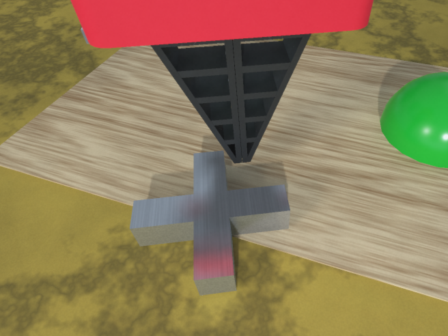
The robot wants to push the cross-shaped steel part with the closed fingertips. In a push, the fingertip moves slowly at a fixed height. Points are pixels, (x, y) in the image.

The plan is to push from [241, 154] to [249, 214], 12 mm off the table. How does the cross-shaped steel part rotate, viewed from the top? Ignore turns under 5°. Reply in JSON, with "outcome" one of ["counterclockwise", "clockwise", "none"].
{"outcome": "clockwise"}
